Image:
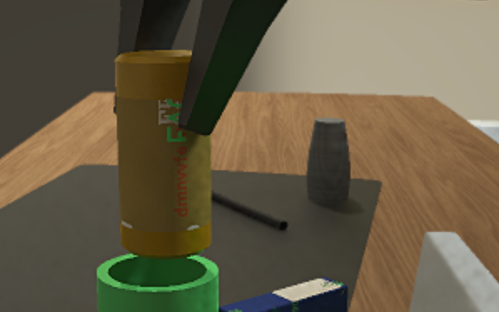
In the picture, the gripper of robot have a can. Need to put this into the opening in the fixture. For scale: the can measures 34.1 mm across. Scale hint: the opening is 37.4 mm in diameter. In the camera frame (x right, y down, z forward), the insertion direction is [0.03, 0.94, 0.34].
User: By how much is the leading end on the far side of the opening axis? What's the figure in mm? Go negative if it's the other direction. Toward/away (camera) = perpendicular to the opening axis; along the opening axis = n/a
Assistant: 2.6
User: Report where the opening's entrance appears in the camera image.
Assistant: (157, 270)
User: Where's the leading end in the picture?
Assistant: (166, 246)
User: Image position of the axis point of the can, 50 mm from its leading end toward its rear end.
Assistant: (163, 115)
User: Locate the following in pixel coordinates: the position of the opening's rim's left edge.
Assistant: (108, 271)
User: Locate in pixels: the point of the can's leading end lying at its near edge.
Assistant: (166, 259)
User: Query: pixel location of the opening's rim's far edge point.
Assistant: (157, 254)
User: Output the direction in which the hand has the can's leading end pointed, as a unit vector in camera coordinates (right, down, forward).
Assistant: [0.03, 0.94, 0.34]
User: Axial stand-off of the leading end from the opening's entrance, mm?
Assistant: 8.4 mm
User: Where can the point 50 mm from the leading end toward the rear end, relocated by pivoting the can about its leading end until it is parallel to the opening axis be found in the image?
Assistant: (163, 115)
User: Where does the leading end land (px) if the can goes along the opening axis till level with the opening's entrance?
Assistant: (166, 267)
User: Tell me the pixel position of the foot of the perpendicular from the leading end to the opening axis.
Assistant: (156, 249)
